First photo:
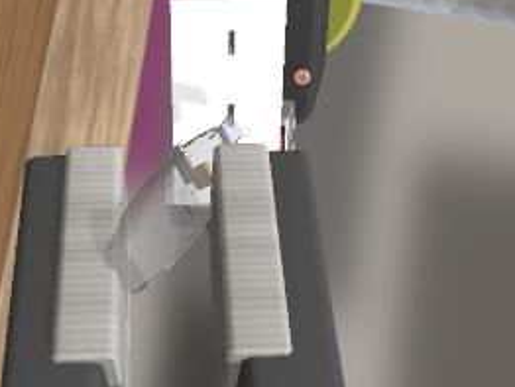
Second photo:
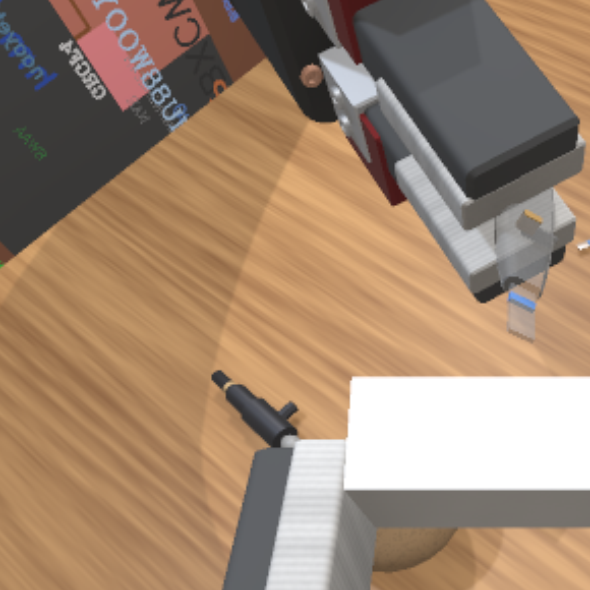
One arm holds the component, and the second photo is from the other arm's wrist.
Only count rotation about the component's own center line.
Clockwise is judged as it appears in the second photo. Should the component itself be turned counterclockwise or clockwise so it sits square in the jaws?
Counterclockwise

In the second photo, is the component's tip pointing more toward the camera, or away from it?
Toward

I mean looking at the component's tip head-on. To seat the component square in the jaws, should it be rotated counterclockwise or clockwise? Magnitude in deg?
30 degrees counterclockwise

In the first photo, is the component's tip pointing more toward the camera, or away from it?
Away

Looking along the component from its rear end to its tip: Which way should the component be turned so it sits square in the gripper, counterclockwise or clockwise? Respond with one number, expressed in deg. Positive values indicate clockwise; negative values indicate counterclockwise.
30

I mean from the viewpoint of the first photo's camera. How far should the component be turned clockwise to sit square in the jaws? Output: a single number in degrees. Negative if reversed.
30
